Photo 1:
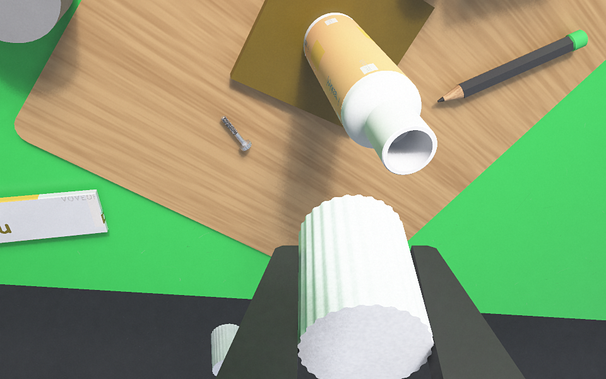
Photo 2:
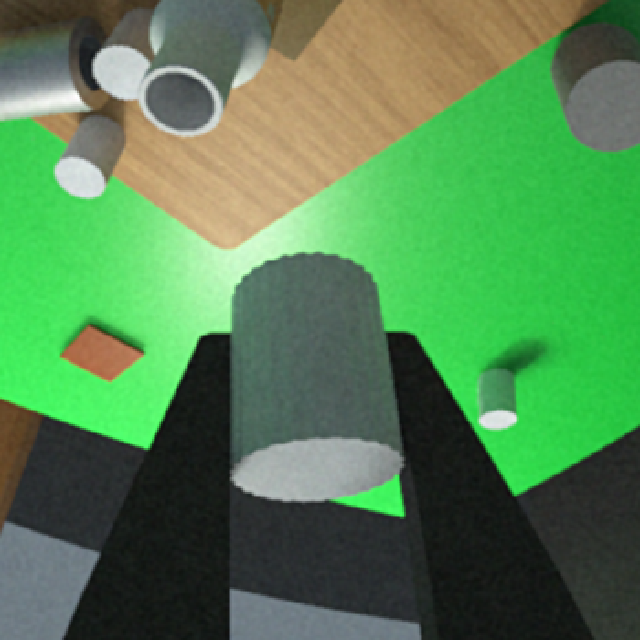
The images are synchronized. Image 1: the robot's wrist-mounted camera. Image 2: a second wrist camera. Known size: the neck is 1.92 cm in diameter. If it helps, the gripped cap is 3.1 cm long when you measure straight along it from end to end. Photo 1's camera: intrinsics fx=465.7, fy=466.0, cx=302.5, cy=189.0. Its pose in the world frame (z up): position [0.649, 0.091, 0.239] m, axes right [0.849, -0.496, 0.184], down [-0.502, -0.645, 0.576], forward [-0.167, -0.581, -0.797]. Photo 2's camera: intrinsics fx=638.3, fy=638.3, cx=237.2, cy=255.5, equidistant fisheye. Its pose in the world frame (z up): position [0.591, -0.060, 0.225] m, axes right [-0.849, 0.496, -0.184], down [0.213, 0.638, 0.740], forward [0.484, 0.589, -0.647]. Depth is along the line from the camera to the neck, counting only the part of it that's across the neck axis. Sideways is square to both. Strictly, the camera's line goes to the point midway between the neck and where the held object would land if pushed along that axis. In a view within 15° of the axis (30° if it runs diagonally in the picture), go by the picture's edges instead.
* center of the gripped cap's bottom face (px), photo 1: [350, 236]
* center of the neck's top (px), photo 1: [410, 151]
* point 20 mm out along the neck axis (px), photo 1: [434, 185]
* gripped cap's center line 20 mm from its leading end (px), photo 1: [359, 302]
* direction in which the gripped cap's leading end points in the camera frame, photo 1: [0.00, -0.58, 0.81]
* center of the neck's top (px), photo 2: [179, 102]
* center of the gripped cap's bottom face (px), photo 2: [305, 300]
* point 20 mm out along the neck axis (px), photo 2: [153, 161]
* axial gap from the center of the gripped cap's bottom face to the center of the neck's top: 44 mm
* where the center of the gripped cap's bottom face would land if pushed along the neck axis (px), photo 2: [327, 141]
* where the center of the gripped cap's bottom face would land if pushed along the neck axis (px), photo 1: [313, 145]
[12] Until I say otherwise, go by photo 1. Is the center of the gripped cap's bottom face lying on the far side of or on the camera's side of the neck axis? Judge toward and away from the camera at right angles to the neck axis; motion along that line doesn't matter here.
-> camera's side
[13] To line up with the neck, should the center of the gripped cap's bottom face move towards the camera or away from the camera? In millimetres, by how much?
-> 21 mm away
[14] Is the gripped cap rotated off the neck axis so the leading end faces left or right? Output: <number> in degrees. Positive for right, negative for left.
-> +9
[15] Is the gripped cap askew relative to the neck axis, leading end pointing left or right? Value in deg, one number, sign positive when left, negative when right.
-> -9
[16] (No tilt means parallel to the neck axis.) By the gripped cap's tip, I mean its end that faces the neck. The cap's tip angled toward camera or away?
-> away
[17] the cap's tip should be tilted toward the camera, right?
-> yes
